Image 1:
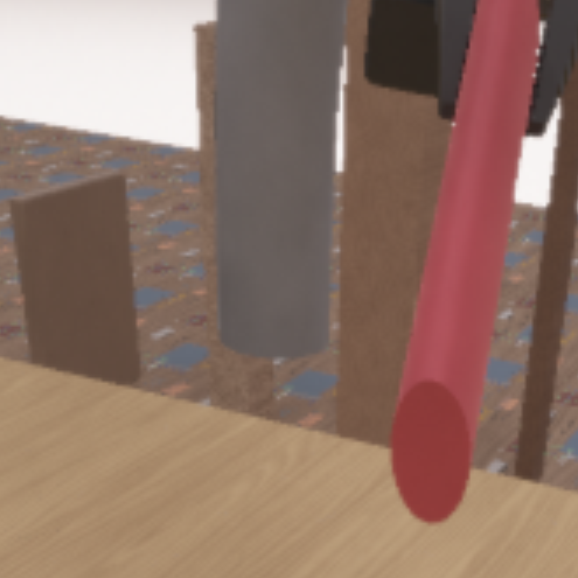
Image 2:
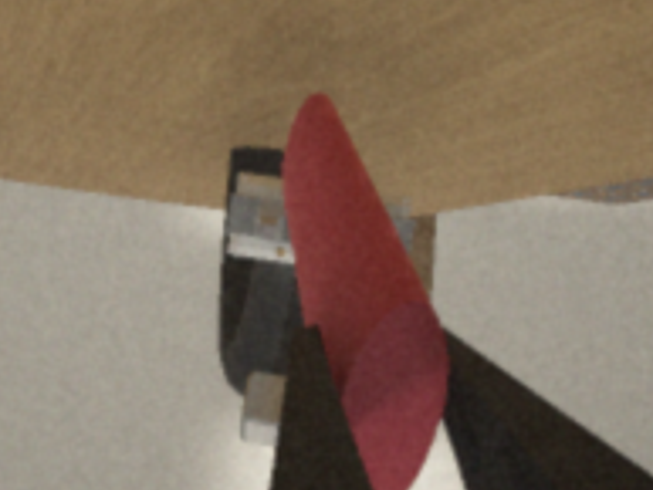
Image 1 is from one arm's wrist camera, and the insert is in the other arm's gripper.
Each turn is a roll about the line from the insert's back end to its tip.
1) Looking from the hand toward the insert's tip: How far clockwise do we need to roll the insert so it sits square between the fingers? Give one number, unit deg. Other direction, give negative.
-6
